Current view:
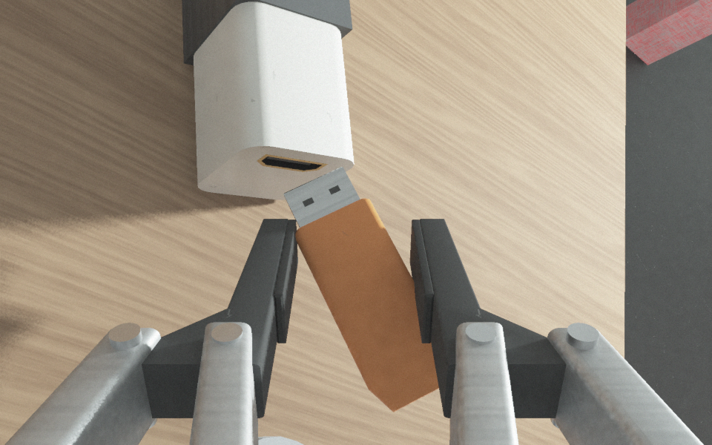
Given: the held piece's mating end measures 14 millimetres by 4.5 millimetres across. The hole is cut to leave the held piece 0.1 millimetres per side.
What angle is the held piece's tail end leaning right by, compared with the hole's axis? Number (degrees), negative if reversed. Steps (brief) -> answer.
Tip at (313, 183)
30 mm back along its center line: (376, 305)
If it were straight, that would be at (325, 322)
The difference has a component of 51.8 px right
At about 4.91 px/mm, that's 51.8 / 4.91 = 10.5 mm
Its tail end leans asin(10.5 / 30) = 20° that way, so its tip points left
So: 20
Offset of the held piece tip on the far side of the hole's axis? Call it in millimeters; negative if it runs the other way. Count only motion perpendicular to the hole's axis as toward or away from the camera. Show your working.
Tip at (313, 183), hole at (290, 164)
Gap along the axis ≈ 6.5 mm
Pushed straight in, it lands at (311, 155)
Its miss has a component of 7.2 px toward the camera
Scale that way ≈ 1.63 px/mm
Offset = 7.2 / 1.63 = 4.4 mm
So: -4.4
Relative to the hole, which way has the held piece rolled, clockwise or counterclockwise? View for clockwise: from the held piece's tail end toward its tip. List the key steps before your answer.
Across its tip, its midline runs from (284, 196) to (342, 170)
Matched to the hole, that would run from (287, 187) to (338, 179)
So it's rolled about 36° counterclockwise
So: Counterclockwise
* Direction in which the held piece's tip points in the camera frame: [-0.44, -0.84, 0.30]
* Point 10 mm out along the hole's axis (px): (293, 206)
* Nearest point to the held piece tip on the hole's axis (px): (292, 191)
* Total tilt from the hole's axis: 21 deg
